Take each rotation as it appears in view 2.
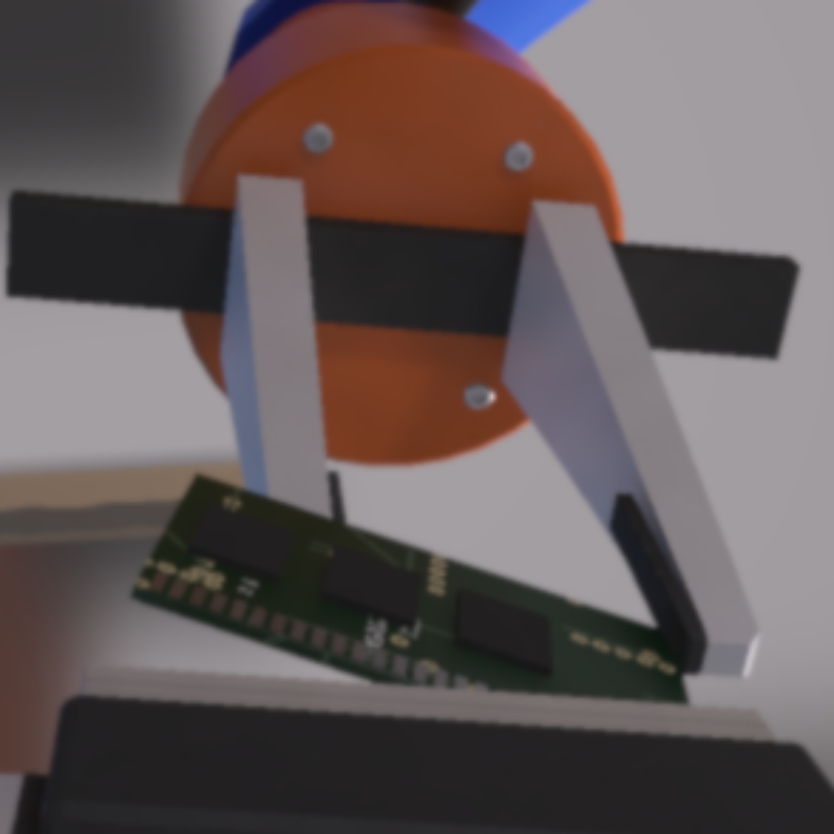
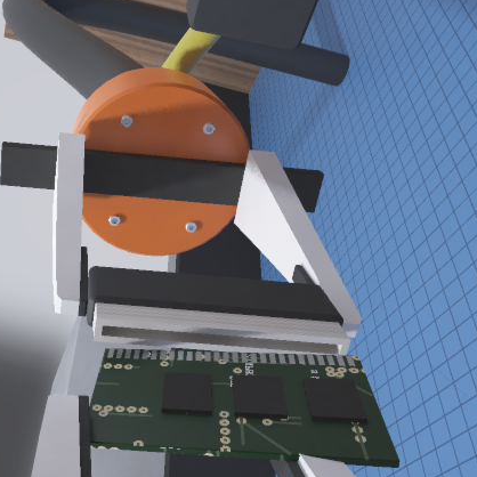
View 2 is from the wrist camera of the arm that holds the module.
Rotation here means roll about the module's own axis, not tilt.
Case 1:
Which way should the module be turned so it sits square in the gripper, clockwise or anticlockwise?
clockwise
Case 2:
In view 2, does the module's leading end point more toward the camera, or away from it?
away
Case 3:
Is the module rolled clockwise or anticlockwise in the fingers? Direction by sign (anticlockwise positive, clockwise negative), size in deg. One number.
10.9
